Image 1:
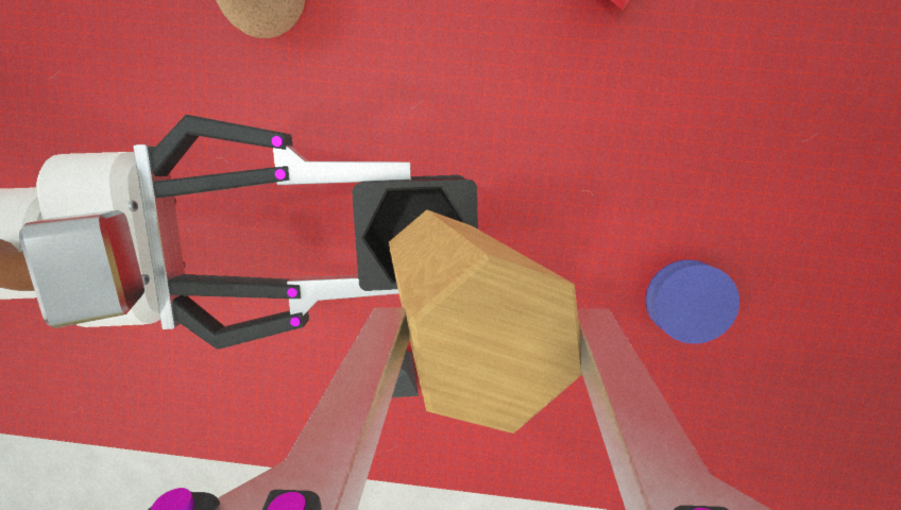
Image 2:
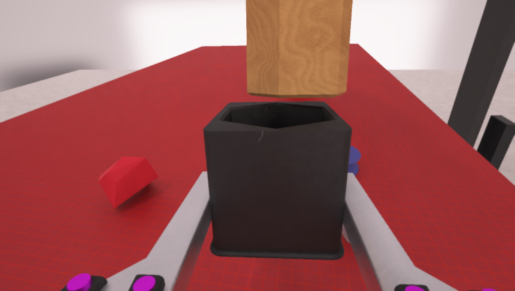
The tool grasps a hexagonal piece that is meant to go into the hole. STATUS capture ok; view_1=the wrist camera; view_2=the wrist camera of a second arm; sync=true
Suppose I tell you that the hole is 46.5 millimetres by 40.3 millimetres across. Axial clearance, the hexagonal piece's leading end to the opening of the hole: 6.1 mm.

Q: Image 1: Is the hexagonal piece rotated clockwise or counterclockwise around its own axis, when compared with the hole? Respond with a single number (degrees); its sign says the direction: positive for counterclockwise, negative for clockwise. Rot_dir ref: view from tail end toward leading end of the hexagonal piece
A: -22
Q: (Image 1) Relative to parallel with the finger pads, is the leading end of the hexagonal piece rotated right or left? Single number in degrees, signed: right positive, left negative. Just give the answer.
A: -14
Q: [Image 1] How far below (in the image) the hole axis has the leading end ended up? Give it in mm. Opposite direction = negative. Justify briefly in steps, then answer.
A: Leading end at [434, 257], hole at [417, 235]
Gap along the axis ≈ 6.1 mm
Pushed straight in, it lands at [434, 254]
Its miss has a component of 19.0 px toward the bottom of the picture
Scale that way ≈ 2.24 px/mm
Offset = 19.0 / 2.24 = 8.5 mm
Answer: 8.5
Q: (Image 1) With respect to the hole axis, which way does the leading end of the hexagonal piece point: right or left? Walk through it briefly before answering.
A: Leading end at [434, 257]
50 mm back along its center line: [455, 286]
If it were straight, that would be at [443, 285]
The difference has a component of 12.3 px right
At about 3.07 px/mm, that's 12.3 / 3.07 = 4.0 mm
Its tail end leans asin(4.0 / 50) = 5° that way, so its leading end points left
Answer: Left
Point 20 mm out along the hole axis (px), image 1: [418, 242]
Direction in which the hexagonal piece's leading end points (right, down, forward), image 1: [-0.17, -0.18, 0.97]
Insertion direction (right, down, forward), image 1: [-0.09, -0.18, 0.98]
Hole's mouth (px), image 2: [276, 112]
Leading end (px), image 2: [297, 94]
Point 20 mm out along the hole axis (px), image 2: [276, 60]
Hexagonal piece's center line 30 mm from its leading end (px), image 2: [299, 16]
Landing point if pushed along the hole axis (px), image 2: [296, 109]
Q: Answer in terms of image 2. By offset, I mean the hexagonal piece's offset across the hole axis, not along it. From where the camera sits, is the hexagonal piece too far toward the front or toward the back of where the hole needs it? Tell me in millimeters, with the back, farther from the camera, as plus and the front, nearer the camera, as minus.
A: +7.3 mm
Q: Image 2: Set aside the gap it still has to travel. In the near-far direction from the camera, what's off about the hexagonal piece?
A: It's too far from the camera.
